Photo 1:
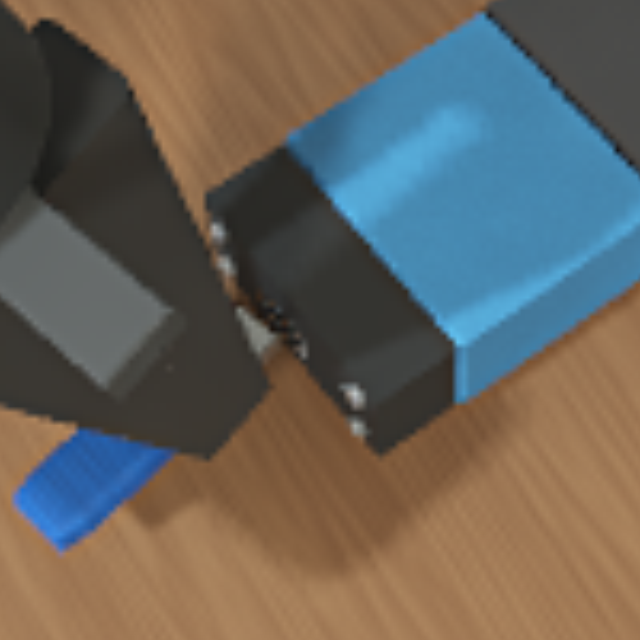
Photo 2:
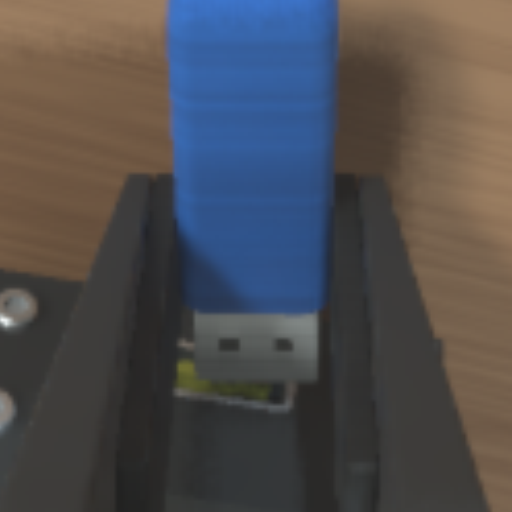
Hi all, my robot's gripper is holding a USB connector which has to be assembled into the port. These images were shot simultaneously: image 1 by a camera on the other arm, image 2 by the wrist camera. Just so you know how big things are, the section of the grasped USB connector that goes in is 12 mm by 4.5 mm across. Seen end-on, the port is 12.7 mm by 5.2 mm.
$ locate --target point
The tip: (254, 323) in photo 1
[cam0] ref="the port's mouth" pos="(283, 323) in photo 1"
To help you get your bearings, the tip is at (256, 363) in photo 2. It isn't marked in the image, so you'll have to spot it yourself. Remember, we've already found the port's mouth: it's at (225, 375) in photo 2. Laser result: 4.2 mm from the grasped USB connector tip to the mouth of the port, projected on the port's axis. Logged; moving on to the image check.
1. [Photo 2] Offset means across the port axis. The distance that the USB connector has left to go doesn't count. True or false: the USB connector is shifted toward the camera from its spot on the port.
True
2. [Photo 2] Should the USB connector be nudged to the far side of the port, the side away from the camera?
Yes
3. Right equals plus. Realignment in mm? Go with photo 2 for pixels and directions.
-3 mm
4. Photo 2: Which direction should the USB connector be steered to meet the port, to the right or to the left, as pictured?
It should be steered to the left.
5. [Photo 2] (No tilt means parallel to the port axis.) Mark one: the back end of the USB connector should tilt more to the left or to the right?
right
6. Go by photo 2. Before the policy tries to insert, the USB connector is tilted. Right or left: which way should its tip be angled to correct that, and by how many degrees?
Left, 9 degrees
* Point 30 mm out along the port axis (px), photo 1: (143, 418)
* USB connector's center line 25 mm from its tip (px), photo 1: (152, 417)
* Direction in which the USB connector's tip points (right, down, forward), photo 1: [0.69, -0.66, 0.31]
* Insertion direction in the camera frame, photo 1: [0.80, -0.55, 0.25]
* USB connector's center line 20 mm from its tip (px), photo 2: (255, 225)
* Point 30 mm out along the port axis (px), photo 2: (274, 169)
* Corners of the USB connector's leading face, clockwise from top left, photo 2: (197, 345), (317, 345), (317, 383), (195, 382)
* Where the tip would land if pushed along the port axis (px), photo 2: (250, 390)
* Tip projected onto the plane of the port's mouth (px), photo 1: (274, 310)
